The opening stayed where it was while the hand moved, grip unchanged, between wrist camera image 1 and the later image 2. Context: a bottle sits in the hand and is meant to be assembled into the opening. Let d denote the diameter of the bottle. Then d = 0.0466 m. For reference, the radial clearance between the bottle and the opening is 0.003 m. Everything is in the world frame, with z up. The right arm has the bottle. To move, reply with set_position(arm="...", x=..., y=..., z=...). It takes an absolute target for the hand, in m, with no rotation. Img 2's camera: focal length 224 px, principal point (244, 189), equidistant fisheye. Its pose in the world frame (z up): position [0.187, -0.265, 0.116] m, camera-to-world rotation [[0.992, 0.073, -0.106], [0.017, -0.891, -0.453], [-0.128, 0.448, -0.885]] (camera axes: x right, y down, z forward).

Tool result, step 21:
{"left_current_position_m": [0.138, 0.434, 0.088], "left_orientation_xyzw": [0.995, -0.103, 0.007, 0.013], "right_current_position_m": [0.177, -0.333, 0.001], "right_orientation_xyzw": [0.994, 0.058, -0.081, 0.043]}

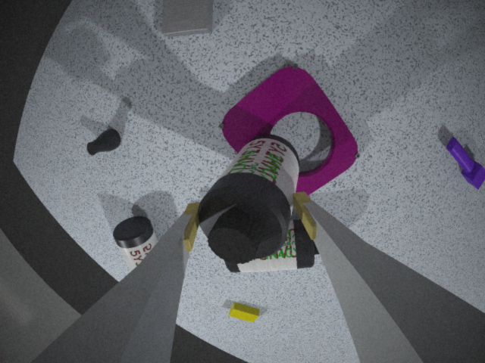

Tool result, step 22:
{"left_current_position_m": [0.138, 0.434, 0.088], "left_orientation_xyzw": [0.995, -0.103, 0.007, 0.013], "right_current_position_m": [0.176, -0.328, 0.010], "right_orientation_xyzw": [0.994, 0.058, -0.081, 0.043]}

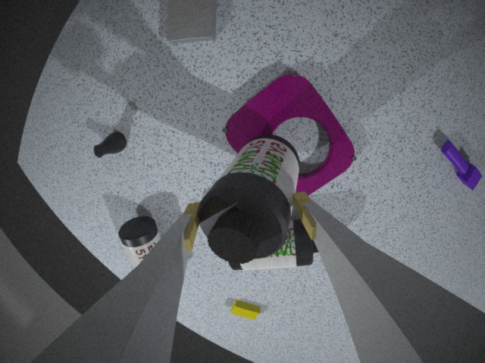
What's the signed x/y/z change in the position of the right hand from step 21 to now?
[-0.001, 0.005, 0.009]

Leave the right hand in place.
set_position(arm="right", x=0.176, y=-0.328, z=0.010)
